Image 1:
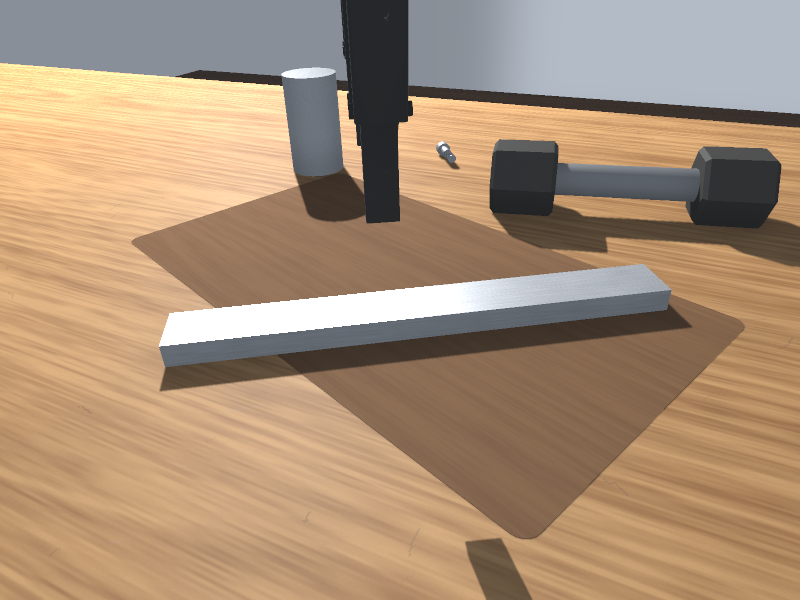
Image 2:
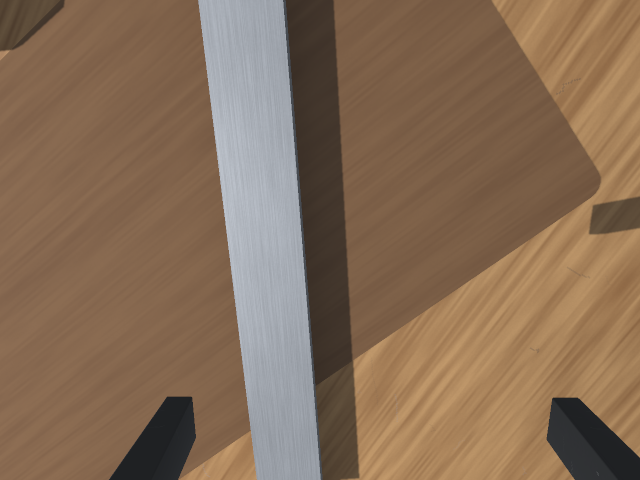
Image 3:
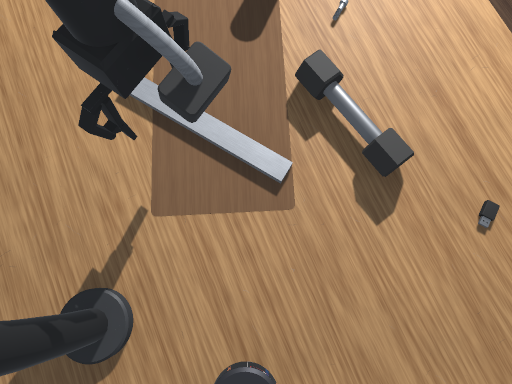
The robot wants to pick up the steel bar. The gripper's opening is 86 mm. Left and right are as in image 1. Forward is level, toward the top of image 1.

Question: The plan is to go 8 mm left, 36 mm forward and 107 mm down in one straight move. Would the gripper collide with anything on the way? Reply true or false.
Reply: true
